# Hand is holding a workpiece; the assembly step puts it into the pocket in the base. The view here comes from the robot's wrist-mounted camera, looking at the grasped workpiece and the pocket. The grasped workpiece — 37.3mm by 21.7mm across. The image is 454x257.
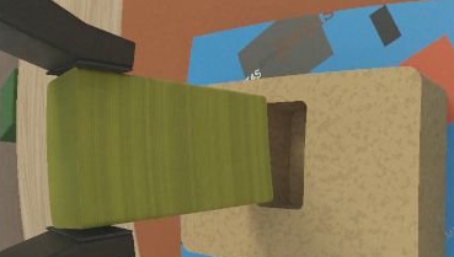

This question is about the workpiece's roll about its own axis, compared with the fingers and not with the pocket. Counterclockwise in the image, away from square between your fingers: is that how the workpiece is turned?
Yes

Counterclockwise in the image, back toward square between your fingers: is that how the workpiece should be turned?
No

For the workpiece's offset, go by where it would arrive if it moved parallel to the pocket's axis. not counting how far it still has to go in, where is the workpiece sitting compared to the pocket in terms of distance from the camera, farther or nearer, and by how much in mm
farther, 7.6 mm

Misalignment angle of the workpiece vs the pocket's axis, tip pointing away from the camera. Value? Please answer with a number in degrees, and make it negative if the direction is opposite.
0

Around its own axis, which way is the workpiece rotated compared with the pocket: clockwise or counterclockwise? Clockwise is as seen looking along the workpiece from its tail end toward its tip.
counterclockwise

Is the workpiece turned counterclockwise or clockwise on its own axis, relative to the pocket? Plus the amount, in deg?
6° counterclockwise

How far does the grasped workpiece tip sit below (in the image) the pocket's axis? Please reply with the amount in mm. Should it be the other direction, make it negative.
-0.2

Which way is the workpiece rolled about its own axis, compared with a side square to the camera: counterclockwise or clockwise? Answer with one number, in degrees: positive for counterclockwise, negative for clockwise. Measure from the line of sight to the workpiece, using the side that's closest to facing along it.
+6

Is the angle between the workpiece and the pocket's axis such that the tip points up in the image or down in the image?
up
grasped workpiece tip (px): (247, 150)
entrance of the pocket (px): (279, 154)
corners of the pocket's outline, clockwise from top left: (258, 103), (307, 100), (303, 210), (254, 206)
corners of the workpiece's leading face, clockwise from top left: (225, 104), (266, 94), (274, 201), (231, 203)
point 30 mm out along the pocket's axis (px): (223, 148)
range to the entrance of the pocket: 17.3 cm
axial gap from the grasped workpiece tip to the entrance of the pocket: 9.8 mm
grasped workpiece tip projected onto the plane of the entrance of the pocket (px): (264, 152)
